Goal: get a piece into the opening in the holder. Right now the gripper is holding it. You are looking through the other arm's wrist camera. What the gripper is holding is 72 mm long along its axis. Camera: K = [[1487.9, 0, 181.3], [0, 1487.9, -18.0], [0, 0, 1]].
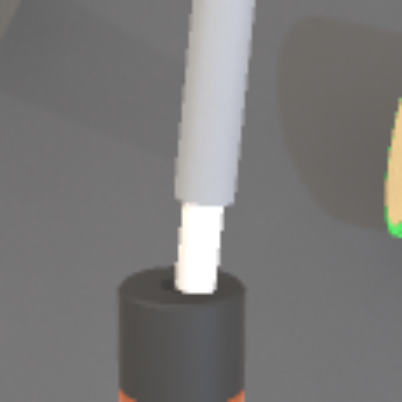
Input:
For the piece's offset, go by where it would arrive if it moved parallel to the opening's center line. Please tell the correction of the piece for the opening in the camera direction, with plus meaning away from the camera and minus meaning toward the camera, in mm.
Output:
+1.9 mm
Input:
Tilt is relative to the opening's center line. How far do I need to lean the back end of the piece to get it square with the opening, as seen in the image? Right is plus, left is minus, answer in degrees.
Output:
-5°
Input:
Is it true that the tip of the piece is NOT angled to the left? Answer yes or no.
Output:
no
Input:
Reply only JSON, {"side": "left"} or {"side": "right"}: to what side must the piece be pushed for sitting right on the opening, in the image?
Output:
{"side": "left"}
